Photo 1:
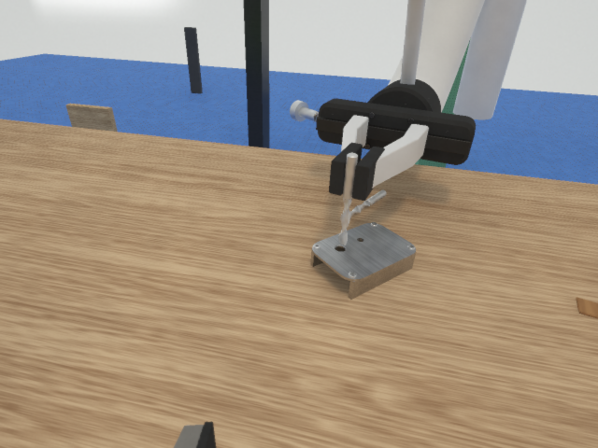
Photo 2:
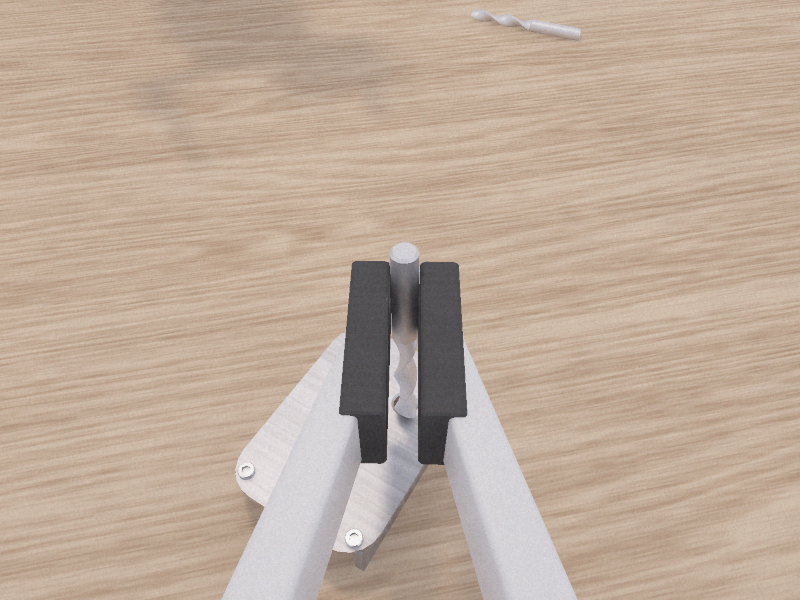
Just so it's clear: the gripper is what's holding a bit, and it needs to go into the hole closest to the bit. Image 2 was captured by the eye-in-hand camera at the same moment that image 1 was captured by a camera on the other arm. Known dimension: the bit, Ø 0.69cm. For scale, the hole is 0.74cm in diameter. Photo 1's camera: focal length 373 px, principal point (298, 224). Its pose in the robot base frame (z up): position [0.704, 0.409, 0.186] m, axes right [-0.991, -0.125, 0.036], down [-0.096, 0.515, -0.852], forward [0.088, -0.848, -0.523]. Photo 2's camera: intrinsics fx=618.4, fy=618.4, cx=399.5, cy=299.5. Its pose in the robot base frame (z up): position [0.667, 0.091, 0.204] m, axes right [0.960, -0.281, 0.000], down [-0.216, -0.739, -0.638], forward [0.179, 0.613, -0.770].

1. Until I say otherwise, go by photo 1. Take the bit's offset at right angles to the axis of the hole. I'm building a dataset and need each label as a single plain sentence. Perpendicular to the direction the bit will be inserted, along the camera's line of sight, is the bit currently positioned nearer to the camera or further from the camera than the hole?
It is positioned further from the camera.

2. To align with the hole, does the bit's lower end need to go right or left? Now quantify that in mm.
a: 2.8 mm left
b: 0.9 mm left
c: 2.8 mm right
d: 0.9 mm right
b

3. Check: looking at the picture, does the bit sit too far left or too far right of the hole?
Too far right

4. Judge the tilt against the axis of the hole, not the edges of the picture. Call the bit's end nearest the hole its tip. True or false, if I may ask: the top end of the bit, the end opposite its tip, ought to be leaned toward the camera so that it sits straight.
False

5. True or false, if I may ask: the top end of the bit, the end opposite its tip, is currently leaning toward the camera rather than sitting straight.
True
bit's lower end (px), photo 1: (342, 243)
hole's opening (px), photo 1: (340, 248)
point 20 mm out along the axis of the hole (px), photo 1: (343, 224)
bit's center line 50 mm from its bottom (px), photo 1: (349, 181)
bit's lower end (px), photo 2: (405, 412)
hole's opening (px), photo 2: (405, 403)
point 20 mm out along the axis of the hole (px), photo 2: (405, 368)
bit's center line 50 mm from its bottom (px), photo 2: (404, 305)
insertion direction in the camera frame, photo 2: [0.00, 0.64, 0.77]
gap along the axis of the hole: 1.9 mm
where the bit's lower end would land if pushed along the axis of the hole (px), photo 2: (405, 415)
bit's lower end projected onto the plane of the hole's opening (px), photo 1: (342, 245)
